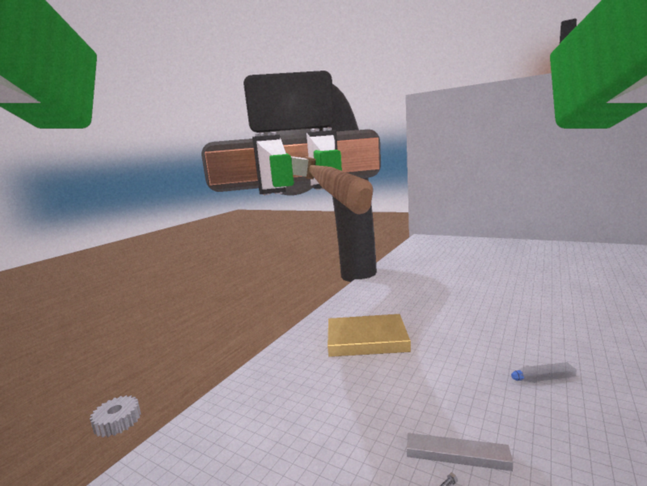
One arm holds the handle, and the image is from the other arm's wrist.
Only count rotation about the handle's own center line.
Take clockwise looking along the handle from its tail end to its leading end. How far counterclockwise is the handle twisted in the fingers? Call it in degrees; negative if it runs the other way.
+13
